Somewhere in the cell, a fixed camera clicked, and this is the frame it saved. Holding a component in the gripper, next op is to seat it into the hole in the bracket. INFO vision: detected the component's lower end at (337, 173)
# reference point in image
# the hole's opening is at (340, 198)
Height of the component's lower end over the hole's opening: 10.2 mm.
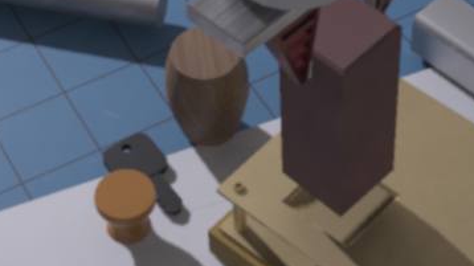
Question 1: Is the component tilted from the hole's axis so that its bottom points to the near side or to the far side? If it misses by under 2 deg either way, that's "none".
none

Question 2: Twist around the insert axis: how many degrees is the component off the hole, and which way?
3°, clockwise

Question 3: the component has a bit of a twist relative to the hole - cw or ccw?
cw

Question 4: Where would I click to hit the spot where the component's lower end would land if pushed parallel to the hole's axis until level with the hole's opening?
(336, 190)

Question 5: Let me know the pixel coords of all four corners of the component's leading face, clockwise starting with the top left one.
(286, 174), (334, 132), (388, 172), (340, 215)

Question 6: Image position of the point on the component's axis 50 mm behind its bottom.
(339, 80)

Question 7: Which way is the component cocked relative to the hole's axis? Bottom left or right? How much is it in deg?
Right, 1 deg

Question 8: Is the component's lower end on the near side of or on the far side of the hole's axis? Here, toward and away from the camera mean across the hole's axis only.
Far side

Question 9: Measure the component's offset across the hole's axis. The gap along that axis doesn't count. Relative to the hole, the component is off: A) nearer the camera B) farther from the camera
B

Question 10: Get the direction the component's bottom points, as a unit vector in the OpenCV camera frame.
[0.10, 0.67, 0.73]
